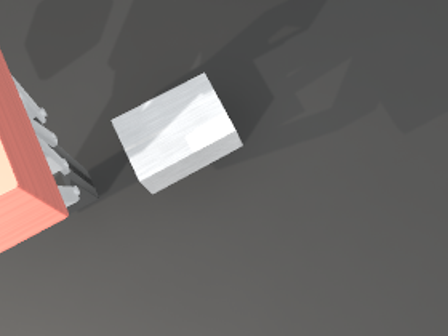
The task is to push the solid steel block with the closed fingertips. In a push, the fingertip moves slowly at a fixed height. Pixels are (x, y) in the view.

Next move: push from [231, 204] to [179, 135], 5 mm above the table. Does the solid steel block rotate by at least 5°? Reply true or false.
false
